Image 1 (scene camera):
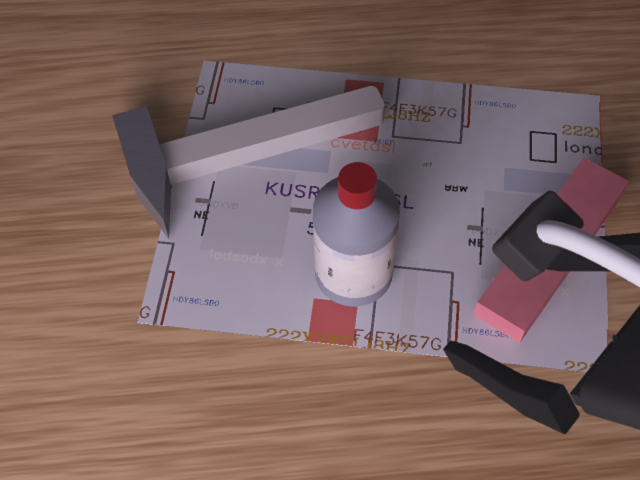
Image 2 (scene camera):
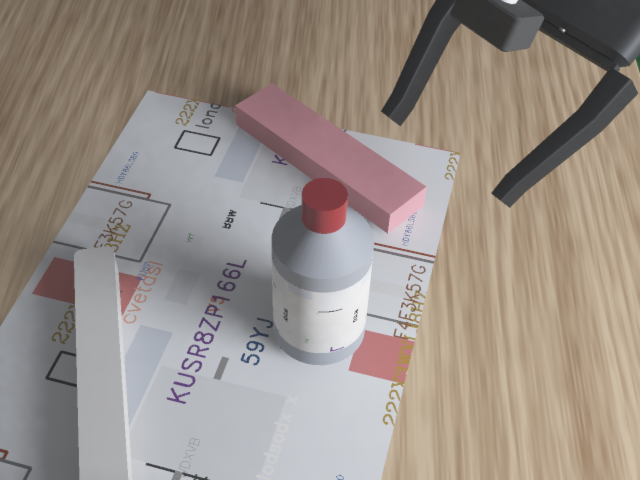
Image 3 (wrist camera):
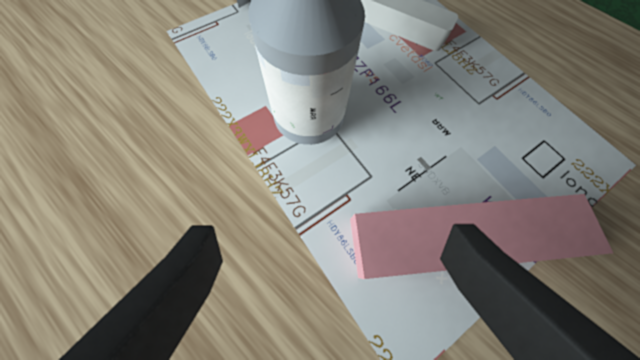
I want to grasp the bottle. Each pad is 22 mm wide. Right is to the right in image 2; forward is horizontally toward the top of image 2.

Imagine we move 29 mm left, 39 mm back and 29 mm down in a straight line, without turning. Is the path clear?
Yes
